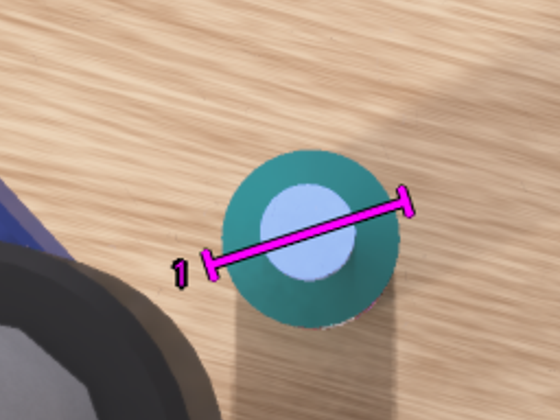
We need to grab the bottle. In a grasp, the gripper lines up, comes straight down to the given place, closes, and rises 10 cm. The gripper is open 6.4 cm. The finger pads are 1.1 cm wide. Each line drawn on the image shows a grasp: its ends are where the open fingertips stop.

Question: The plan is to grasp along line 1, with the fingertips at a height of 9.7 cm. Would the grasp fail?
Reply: No
